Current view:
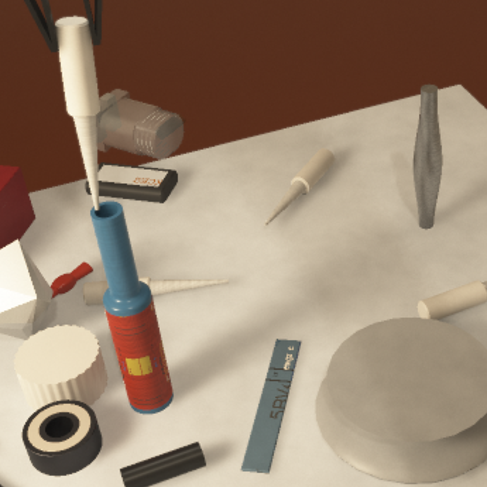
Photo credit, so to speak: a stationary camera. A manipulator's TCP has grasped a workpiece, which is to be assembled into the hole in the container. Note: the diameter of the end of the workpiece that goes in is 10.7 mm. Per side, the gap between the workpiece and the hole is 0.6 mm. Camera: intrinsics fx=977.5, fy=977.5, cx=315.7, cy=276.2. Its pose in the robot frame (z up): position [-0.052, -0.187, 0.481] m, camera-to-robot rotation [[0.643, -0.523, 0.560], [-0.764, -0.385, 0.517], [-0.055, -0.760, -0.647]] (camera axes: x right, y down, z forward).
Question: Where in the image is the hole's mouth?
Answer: (106, 210)

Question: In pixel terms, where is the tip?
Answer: (97, 209)

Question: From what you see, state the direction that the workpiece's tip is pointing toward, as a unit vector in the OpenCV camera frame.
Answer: [0.00, 0.85, 0.52]

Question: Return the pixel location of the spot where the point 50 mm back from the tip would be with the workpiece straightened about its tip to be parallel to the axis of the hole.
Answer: (75, 122)

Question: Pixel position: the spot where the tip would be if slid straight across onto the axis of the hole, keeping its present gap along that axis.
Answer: (105, 205)

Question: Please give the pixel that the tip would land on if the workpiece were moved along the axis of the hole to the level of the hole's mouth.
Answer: (98, 213)

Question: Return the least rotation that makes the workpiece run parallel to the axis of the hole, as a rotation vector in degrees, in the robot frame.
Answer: [3, -9, 0]

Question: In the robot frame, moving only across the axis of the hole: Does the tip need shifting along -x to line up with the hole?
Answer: no

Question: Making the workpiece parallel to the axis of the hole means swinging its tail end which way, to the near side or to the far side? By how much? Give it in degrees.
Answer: near side, 8°

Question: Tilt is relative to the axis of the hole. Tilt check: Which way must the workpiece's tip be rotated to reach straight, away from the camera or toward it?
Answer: The tip must be rotated 8° away from the camera.

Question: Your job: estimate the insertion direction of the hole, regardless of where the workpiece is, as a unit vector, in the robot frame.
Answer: [0.00, 0.00, -1.00]

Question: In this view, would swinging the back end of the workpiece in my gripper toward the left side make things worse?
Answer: No

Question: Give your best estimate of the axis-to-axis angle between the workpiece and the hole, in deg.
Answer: 9°
